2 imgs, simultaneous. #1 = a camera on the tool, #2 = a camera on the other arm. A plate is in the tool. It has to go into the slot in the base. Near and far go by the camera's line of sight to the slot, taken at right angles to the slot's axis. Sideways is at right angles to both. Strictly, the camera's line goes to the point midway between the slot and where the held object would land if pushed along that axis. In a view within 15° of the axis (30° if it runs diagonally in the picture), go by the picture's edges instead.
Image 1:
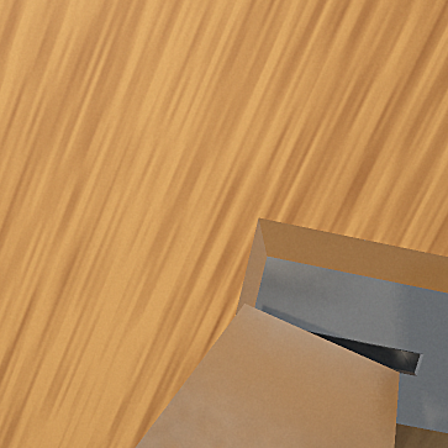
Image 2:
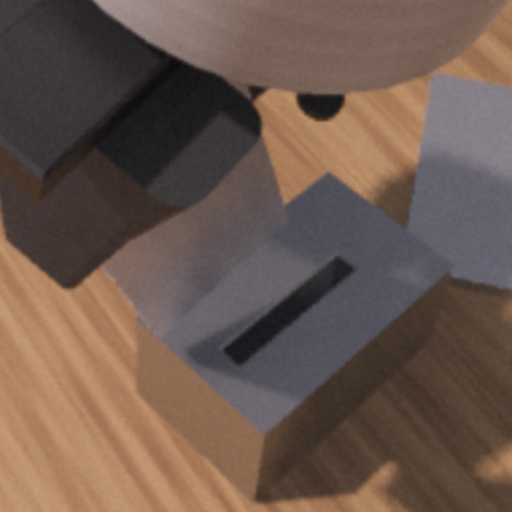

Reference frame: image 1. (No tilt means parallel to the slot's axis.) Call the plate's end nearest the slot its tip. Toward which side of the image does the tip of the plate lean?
Right
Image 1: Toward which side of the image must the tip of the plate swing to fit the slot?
Left
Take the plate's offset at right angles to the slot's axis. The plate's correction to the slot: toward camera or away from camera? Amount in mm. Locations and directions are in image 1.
Away from camera, 15.2 mm.
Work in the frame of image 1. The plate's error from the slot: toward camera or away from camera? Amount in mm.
Toward camera, 15.2 mm.
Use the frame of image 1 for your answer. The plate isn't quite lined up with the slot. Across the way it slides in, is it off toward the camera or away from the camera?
toward
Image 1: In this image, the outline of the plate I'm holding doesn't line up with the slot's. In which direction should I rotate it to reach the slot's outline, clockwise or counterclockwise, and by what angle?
Counterclockwise, 4°.
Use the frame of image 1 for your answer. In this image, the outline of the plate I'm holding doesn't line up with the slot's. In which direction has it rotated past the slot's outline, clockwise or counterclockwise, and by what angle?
Clockwise, 4°.
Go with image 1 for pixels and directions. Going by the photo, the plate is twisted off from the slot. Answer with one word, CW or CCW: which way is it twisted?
CW
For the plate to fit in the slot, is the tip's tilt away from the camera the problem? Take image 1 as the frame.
Yes
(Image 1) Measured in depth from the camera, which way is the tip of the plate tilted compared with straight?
Away from the camera
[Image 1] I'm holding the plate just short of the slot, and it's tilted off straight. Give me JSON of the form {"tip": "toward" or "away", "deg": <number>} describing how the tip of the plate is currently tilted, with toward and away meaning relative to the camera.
{"tip": "away", "deg": 9}
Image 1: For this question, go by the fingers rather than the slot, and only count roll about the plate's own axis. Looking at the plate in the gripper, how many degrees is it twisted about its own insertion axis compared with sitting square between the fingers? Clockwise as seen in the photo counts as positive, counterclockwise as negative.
13°
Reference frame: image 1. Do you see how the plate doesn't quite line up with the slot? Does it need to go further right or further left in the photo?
It needs to go further right.
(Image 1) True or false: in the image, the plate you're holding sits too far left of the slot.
True
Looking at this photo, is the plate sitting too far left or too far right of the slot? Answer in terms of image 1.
It's sitting too far left.
